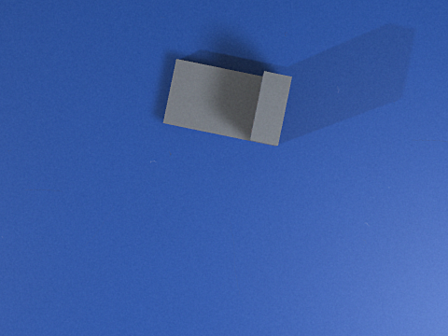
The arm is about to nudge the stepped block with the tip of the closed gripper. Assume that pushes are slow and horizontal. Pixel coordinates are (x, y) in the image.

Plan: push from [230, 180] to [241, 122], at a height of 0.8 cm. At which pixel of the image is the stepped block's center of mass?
[245, 105]

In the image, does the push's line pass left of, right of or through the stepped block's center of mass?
Through it

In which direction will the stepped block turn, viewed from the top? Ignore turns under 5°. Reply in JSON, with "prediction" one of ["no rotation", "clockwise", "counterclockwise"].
{"prediction": "no rotation"}
